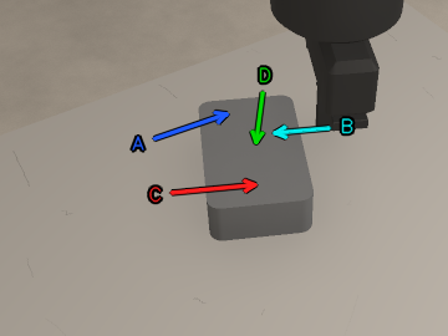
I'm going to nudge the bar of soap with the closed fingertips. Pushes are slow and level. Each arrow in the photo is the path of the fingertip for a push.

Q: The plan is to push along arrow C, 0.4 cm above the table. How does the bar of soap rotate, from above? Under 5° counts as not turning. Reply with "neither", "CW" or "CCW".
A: CCW
